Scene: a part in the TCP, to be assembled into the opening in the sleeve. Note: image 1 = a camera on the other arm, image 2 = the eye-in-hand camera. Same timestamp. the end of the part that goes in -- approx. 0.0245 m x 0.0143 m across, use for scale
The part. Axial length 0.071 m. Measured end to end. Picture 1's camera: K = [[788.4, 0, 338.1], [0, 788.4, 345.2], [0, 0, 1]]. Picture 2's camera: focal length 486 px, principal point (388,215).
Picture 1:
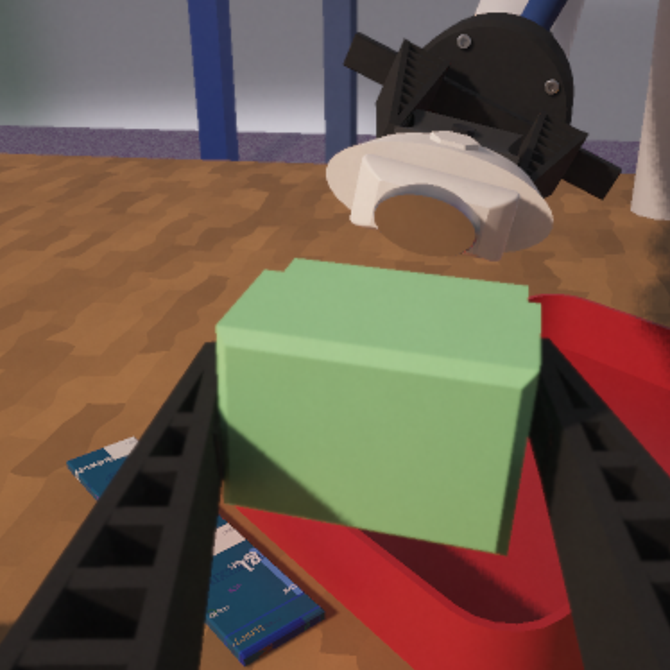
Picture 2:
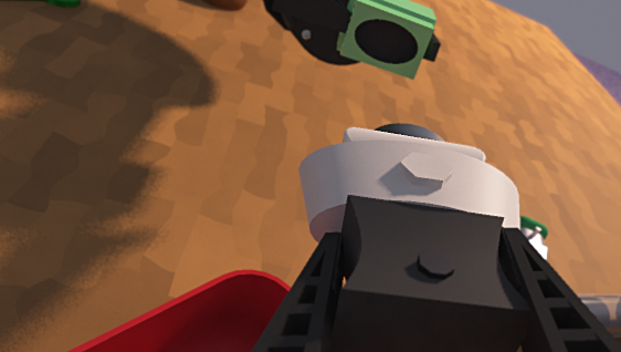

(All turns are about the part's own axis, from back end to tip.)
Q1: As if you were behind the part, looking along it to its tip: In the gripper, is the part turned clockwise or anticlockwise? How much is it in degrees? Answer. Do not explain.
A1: clockwise, 13 degrees
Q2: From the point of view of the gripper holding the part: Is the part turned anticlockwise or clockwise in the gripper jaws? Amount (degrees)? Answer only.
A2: clockwise, 13 degrees
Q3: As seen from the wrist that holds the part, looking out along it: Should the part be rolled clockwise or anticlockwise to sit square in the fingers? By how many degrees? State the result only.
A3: anticlockwise, 13 degrees
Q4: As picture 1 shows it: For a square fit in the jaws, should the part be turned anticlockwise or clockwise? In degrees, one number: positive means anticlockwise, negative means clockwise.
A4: -13
